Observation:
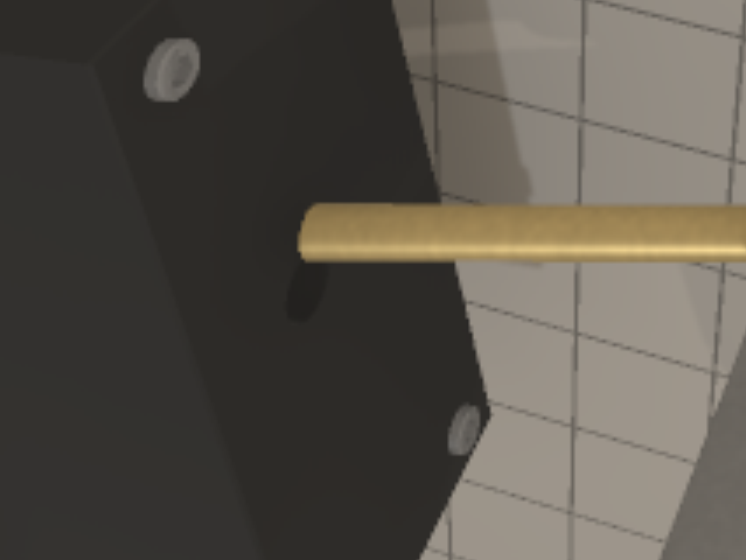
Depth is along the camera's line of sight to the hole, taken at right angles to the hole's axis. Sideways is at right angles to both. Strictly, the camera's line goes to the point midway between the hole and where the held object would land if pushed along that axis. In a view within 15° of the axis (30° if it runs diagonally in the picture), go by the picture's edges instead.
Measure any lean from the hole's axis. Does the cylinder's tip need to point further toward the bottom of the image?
No
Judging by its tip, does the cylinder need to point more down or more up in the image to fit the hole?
up
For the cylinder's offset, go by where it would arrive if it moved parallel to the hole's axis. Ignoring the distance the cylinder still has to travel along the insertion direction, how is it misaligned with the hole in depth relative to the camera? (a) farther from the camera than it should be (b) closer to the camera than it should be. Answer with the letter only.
b
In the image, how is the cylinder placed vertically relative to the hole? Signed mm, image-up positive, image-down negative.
+4 mm
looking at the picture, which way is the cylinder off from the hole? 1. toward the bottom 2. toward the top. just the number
2
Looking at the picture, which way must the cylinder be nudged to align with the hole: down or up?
Down
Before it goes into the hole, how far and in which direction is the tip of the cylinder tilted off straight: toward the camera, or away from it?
5° toward the camera
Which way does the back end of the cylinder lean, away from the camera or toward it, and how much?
Away from the camera, 5 degrees.
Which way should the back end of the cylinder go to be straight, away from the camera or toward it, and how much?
Toward the camera, 5 degrees.
